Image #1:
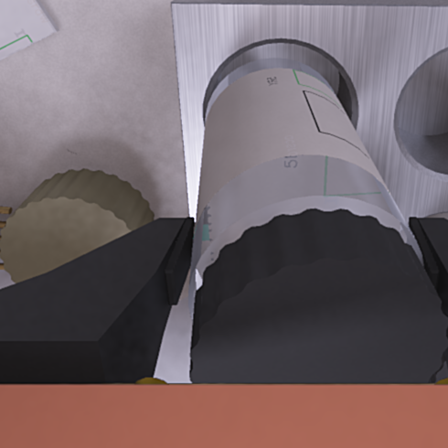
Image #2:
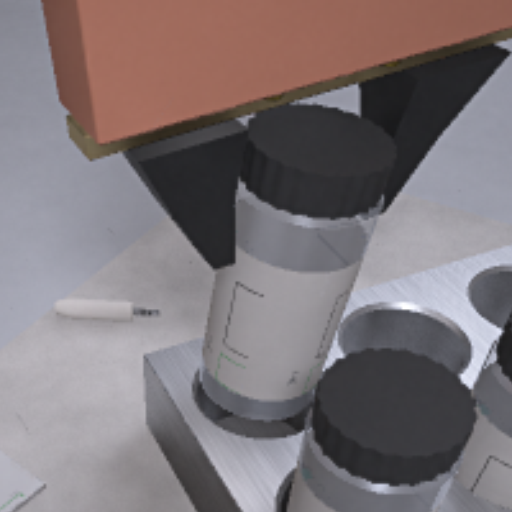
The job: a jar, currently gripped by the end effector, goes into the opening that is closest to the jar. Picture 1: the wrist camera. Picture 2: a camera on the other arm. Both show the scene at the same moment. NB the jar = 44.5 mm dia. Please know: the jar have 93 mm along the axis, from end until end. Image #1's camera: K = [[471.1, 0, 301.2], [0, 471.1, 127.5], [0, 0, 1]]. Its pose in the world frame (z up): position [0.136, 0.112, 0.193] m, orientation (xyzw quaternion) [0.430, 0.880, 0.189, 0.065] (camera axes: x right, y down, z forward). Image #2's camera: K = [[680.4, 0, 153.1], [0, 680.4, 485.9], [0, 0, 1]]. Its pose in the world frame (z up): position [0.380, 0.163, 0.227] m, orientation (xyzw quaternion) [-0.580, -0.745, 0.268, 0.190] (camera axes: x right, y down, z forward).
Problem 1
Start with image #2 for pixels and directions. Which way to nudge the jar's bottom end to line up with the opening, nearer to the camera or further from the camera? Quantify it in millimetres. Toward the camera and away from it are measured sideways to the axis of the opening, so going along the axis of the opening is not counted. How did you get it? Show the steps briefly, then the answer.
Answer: Image #2: leading end at [255, 381], opening at [261, 388]
Image #1: leading end at [273, 120], opening at [281, 115]
Let g be the gap along the axis, d the offset away from image #2's camera, and s the offset to the right in image #2
s ≈ -2.4 mm
In image #2 it looks 2.2 mm out along the axis: 0.73 g + 0.68 d = 2.2
In image #1 it looks 1.3 mm out along the axis: 0.36 g - 0.77 d + 0.53 s = 1.3
Solving: g = 4.3 mm, d = -1.3 mm
Final answer: 1.3 mm further

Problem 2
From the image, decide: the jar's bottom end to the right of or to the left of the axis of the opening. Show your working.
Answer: Leading end at [255, 381], opening at [261, 388]
Gap along the axis ≈ 4.3 mm
Pushed straight in, it lands at [254, 389]
Its miss has a component of 6.2 px to the left
Scale that way ≈ 2.59 px/mm
Offset = 6.2 / 2.59 = 2.4 mm
Final answer: left

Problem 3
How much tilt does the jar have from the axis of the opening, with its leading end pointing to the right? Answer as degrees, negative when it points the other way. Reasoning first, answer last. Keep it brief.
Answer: Leading end at [255, 381]
50 mm back along its center line: [285, 269]
If it were straight, that would be at [269, 268]
The difference has a component of 16.5 px to the right
At about 3.1 px/mm, that's 16.5 / 3.1 = 5.3 mm
Its rear end leans asin(5.3 / 50) = 6° that way, so its leading end points to the left
Final answer: -6

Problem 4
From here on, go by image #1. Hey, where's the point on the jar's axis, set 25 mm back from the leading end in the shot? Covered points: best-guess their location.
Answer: [280, 156]

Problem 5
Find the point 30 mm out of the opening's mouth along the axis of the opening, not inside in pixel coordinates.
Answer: [282, 154]

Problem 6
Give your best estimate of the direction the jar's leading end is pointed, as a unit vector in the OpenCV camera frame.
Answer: [-0.14, -0.43, 0.89]

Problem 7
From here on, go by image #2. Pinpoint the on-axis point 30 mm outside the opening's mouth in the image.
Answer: [269, 326]

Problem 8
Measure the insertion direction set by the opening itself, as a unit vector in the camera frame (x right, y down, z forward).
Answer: [0.03, 0.62, 0.78]

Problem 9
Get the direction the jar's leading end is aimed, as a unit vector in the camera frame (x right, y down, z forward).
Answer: [-0.08, 0.61, 0.79]

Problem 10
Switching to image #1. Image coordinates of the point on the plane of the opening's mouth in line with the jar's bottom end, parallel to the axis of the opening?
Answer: [273, 115]
